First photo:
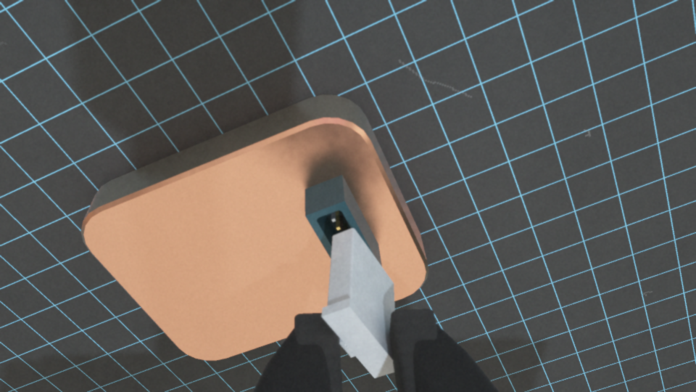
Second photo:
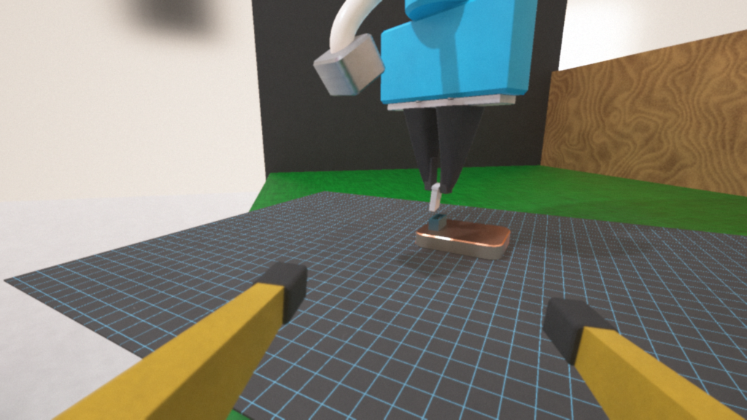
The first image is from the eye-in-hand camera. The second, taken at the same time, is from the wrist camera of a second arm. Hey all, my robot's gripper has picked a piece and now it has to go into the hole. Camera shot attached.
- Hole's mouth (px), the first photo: (345, 245)
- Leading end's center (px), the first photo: (364, 260)
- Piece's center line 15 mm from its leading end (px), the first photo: (363, 316)
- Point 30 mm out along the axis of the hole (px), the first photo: (355, 356)
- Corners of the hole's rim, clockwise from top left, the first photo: (315, 218), (340, 209), (373, 269), (350, 277)
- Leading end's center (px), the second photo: (434, 208)
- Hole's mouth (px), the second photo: (438, 216)
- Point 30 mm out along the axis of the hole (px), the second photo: (439, 182)
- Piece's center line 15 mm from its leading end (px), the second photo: (436, 192)
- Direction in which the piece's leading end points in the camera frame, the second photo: [-0.09, 0.95, 0.29]
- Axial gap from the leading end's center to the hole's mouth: 7 mm
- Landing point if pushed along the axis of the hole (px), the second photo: (433, 216)
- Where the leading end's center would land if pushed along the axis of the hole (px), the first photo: (361, 238)
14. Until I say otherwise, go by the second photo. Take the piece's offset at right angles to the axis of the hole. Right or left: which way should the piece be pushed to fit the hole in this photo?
It should be pushed to the right.
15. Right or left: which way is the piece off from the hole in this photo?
It's off to the left.
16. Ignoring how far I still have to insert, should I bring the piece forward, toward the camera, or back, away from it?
I should bring it forward.
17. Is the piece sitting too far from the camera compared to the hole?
Yes
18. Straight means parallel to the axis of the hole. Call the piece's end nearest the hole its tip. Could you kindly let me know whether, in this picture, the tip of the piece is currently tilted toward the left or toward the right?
The tip is tilted toward the left.
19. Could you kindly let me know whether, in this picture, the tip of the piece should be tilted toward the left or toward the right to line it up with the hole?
The tip should be tilted toward the right.
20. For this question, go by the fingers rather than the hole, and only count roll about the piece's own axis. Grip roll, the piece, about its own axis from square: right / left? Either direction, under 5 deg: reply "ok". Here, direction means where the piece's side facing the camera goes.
Right
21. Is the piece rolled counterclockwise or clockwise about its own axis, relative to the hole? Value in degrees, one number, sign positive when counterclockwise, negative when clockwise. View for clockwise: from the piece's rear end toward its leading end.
6
